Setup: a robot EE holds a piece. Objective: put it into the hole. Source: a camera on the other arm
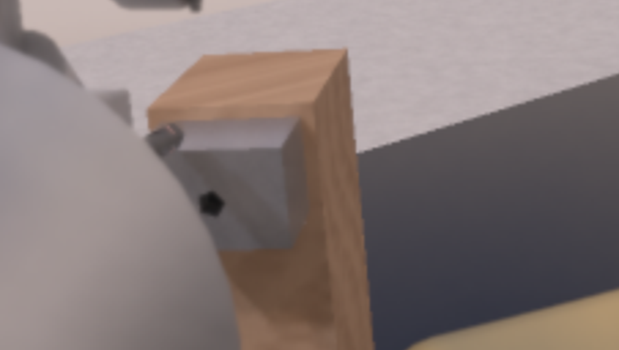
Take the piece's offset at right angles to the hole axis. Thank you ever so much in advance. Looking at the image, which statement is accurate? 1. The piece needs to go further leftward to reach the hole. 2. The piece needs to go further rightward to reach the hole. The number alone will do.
2

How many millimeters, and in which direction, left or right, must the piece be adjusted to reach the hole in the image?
5 mm, right

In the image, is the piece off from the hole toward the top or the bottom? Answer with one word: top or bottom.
top

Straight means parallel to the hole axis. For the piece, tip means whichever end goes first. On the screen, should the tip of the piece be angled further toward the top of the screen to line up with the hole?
Yes

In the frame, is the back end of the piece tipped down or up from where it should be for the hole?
up

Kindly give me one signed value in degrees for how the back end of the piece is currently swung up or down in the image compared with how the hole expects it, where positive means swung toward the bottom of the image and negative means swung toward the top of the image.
-8°
